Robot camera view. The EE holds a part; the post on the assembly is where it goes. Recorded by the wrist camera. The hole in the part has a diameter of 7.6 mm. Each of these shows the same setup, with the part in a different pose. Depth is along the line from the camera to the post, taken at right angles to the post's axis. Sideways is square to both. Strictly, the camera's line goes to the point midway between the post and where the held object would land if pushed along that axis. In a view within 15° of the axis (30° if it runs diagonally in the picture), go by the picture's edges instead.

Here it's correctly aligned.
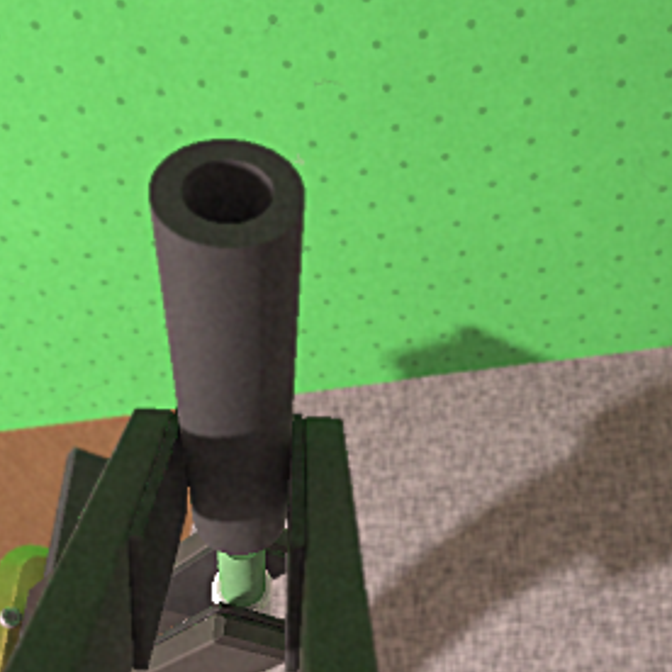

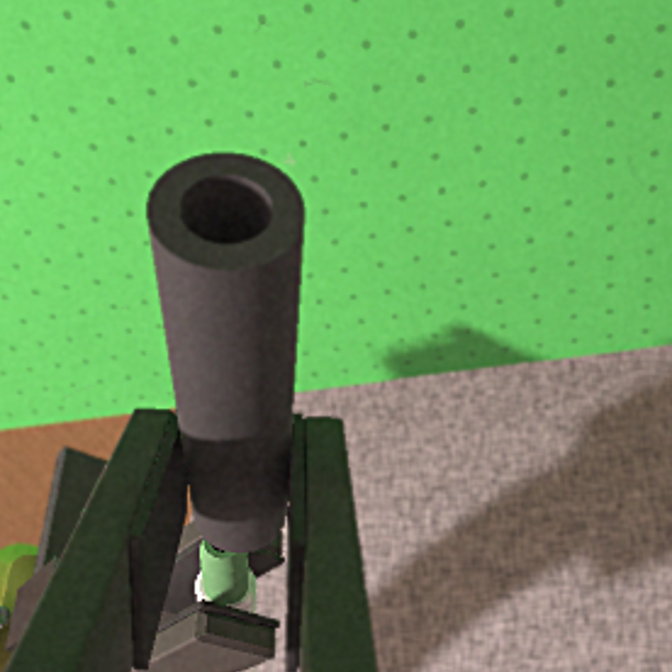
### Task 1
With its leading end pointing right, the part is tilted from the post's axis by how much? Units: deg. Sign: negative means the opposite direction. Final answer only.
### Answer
0

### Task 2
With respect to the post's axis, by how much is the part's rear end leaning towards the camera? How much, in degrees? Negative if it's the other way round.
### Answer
3
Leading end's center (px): [240, 510]
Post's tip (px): [222, 541]
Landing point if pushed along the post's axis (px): [241, 541]
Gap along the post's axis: 9 mm

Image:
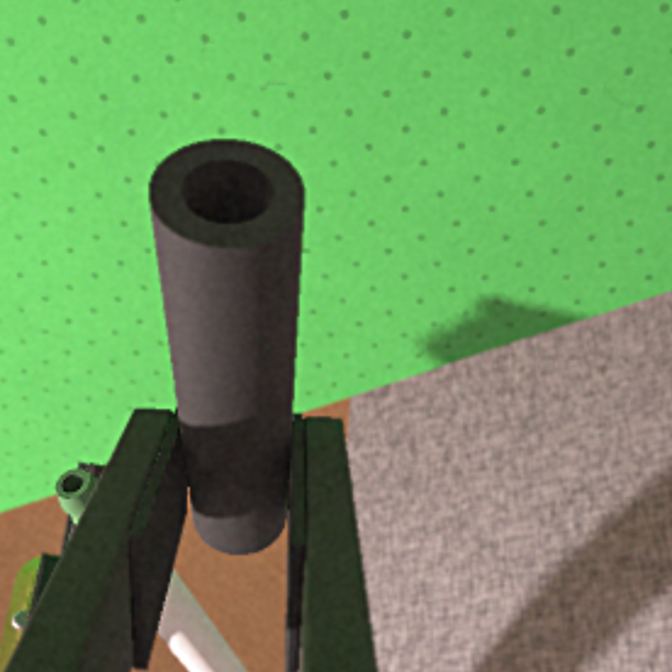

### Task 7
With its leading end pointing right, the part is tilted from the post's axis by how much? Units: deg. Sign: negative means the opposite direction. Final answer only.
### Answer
-11

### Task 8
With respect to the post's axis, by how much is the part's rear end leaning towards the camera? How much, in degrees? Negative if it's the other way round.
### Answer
11
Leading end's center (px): [240, 514]
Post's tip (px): [72, 483]
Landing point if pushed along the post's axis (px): [250, 533]
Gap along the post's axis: 5 mm

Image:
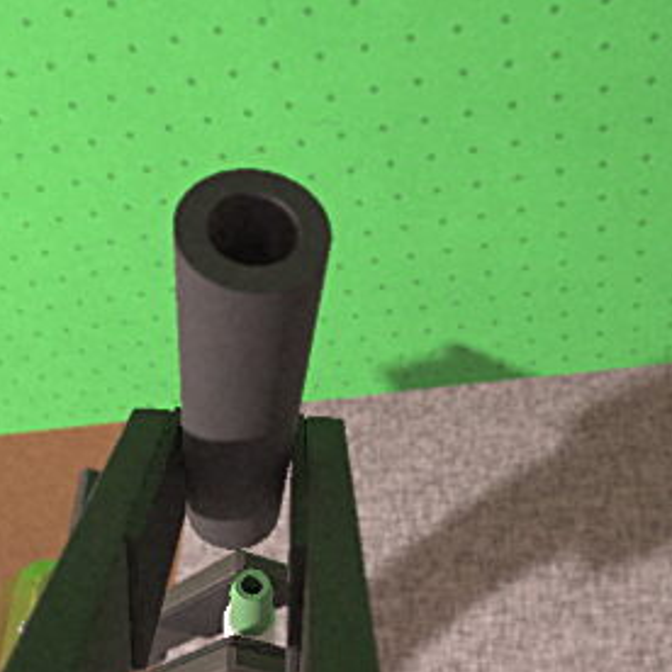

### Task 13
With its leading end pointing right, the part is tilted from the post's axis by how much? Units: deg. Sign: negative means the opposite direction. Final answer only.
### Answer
-2

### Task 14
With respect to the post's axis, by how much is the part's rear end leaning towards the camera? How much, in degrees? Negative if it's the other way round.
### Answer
4
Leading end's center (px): [233, 507]
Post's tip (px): [252, 584]
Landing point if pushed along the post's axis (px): [235, 583]
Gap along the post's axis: 27 mm
